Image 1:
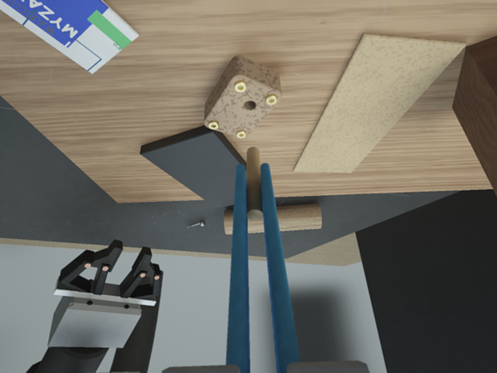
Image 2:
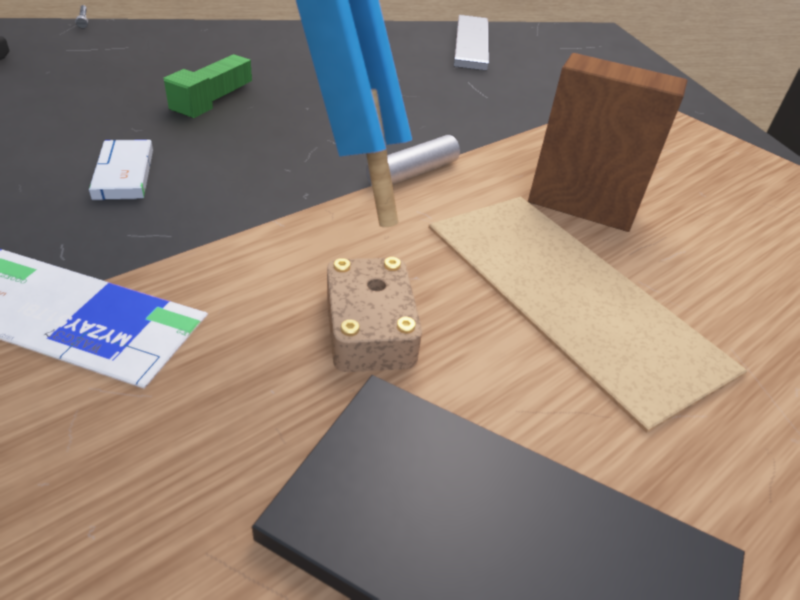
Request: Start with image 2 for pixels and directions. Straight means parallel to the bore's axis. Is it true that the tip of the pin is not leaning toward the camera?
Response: No
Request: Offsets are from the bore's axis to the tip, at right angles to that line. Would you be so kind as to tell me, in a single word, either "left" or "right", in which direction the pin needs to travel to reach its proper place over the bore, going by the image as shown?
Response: left
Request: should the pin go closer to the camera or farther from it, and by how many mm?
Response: farther from the camera, 2.1 mm
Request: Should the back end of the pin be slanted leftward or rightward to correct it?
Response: It should be slanted rightward.
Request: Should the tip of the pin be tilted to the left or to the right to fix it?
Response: The tip should be tilted to the left.
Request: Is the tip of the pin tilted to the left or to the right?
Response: The tip is tilted to the right.
